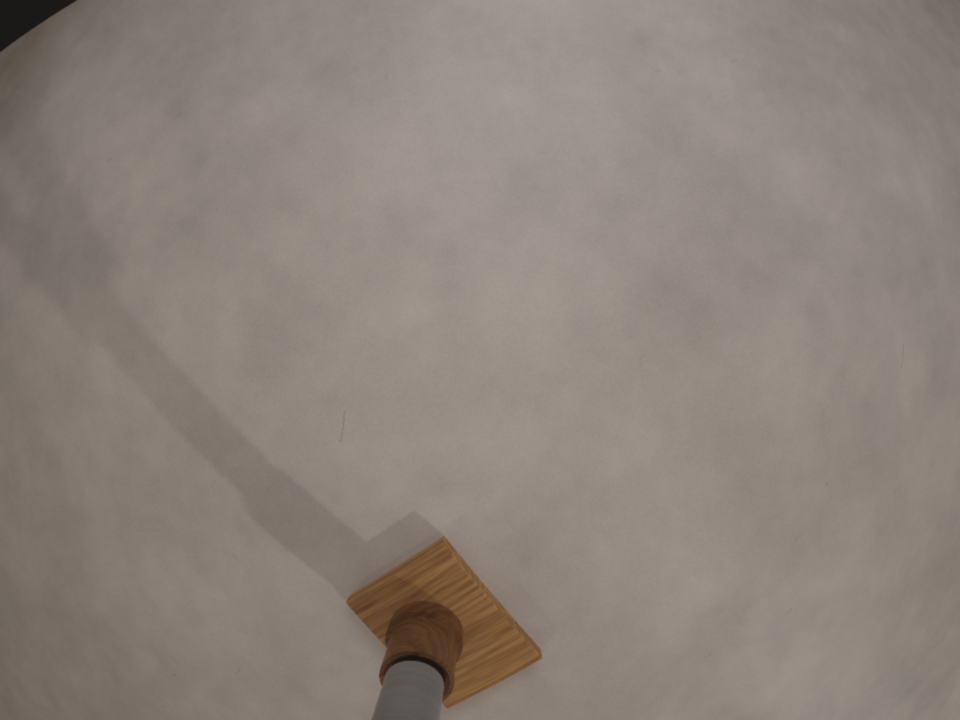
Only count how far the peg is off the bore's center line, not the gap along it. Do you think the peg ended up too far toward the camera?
Yes
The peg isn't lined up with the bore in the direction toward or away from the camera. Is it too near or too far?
Too near
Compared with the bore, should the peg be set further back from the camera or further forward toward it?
Further back
